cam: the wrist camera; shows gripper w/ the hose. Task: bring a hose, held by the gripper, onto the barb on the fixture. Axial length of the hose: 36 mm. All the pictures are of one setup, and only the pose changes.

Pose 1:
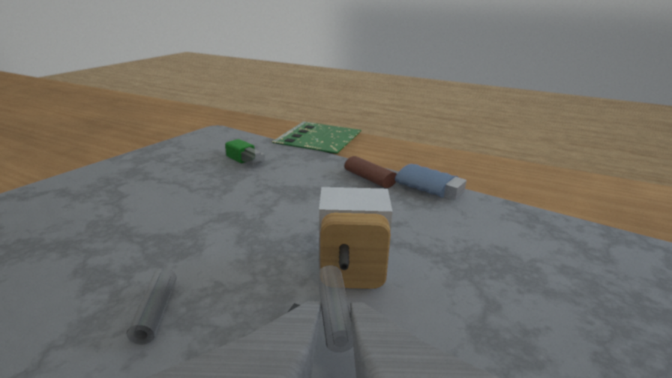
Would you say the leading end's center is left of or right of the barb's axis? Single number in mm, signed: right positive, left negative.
-6

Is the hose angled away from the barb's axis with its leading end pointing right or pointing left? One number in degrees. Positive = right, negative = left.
-8

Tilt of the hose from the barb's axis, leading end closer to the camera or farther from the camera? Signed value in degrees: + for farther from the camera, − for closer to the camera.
0

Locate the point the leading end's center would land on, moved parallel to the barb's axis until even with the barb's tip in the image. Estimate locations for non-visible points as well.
(329, 273)

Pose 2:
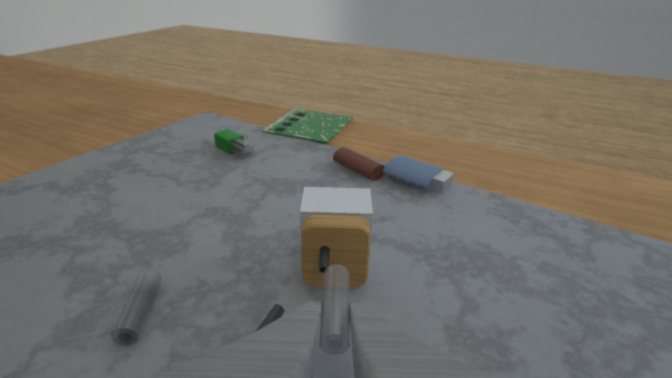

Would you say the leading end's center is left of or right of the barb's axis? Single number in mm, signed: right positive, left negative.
+6

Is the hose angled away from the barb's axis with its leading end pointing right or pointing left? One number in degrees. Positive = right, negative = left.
0

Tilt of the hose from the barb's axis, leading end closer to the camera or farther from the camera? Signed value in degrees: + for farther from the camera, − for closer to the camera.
0

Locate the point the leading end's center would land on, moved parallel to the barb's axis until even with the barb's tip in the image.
(336, 269)

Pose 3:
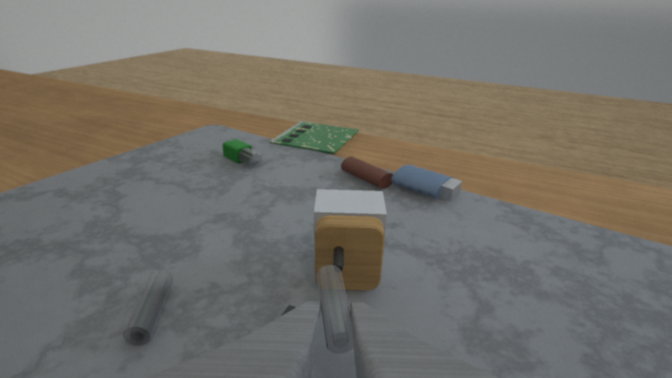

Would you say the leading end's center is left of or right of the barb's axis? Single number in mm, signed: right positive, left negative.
-4

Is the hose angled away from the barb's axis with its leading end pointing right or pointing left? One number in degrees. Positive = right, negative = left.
-9

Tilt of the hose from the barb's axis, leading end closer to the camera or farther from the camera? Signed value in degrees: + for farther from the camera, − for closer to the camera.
-1

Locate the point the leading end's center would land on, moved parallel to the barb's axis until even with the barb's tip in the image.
(329, 271)
